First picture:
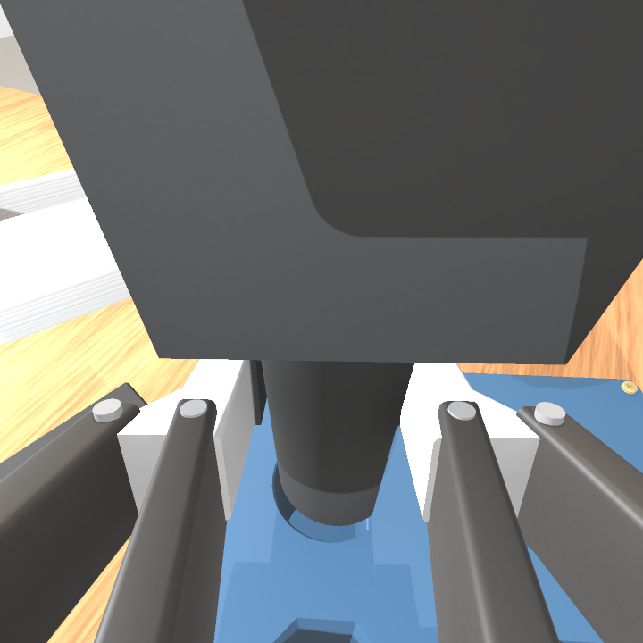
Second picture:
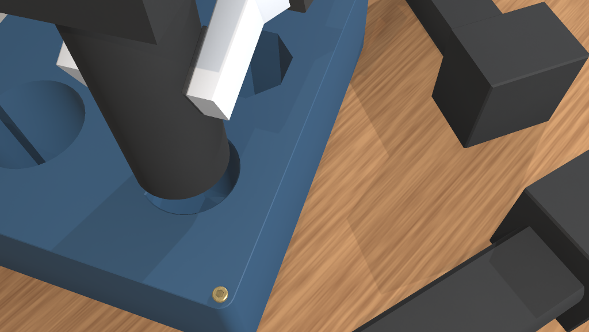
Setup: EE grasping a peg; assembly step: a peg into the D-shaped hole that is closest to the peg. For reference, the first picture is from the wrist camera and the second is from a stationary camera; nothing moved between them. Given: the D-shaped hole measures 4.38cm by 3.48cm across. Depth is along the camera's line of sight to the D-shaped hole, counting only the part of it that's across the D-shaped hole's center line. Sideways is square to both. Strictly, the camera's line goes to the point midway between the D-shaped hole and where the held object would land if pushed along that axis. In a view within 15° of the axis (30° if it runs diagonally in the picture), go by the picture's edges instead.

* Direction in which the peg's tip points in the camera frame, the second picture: [0.03, 0.54, 0.84]
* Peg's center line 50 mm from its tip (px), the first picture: [342, 390]
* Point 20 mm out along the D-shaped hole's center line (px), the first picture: [332, 453]

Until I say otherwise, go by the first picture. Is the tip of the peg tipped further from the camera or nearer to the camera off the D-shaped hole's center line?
Further

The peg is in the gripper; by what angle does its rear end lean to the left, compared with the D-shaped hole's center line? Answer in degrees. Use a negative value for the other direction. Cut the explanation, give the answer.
-1
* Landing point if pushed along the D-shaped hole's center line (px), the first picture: [335, 477]
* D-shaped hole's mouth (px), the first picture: [331, 478]
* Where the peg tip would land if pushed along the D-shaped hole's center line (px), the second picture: [185, 169]
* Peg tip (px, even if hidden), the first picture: [336, 466]
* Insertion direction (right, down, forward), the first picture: [0.00, 0.70, 0.72]

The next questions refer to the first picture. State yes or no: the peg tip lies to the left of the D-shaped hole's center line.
No

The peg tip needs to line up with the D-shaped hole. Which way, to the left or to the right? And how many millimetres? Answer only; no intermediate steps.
Left, 1.5 mm

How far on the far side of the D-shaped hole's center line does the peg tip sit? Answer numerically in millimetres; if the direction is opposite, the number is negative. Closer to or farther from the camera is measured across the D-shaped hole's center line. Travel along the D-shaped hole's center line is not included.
0.7

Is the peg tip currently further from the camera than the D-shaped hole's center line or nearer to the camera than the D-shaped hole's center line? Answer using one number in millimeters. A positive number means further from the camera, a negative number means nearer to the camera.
0.7
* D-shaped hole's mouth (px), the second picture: [189, 169]

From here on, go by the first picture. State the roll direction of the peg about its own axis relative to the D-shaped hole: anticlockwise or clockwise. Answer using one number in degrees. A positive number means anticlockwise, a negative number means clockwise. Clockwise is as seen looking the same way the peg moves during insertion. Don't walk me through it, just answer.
2

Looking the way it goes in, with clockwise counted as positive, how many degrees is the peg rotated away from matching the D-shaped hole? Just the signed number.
-2
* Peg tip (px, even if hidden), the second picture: [181, 158]
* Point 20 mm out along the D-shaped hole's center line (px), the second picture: [180, 144]
